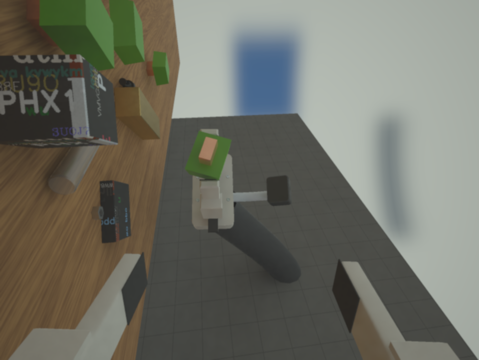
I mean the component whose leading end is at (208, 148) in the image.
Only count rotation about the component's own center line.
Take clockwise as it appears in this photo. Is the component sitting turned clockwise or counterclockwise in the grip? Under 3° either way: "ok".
clockwise
